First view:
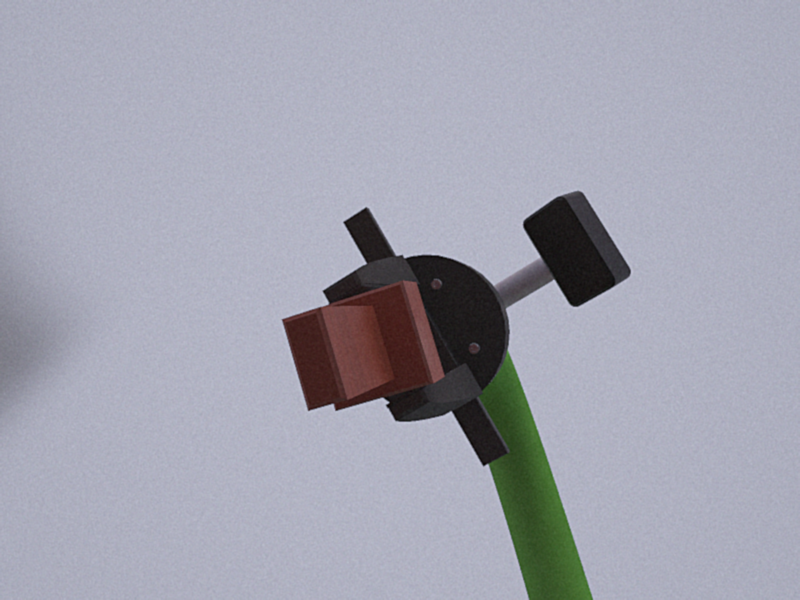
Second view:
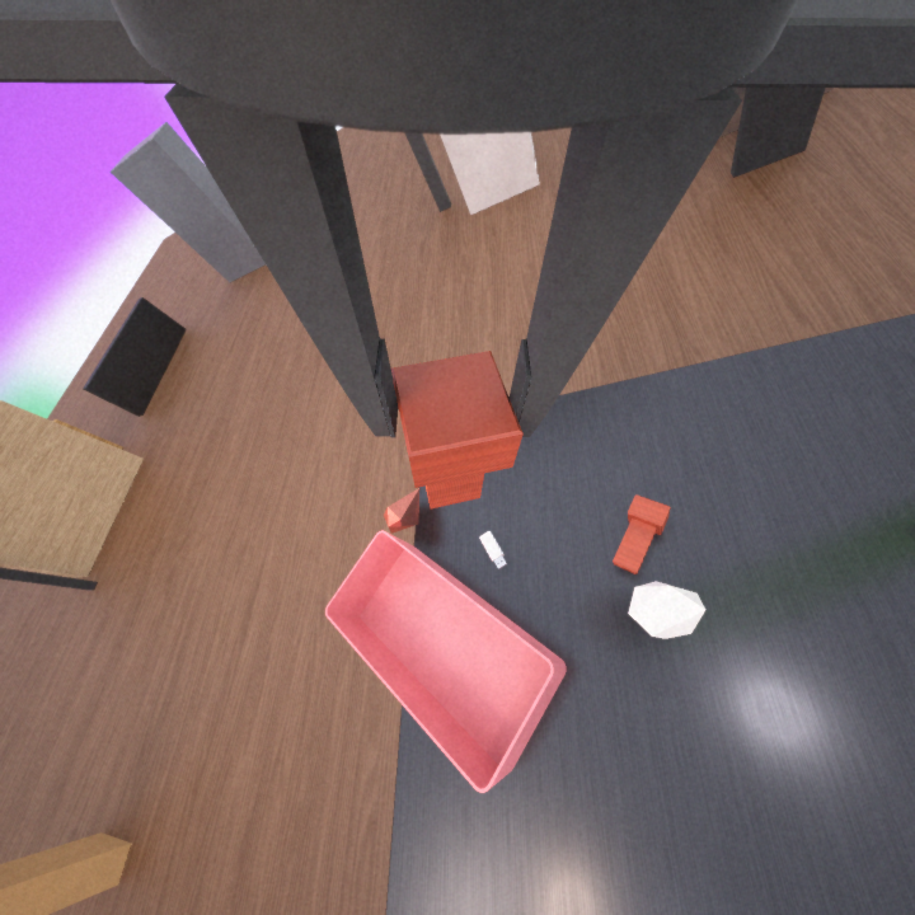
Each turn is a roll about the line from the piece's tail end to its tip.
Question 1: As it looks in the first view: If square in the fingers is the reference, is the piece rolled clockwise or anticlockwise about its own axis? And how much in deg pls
clockwise, 13.5 deg
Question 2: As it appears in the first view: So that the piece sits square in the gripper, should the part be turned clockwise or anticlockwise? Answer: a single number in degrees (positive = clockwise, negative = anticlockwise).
-13.5
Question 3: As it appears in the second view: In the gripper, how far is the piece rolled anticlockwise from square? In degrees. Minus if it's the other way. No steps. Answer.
13.5
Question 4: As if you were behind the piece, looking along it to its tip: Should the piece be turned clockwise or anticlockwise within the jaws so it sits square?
clockwise
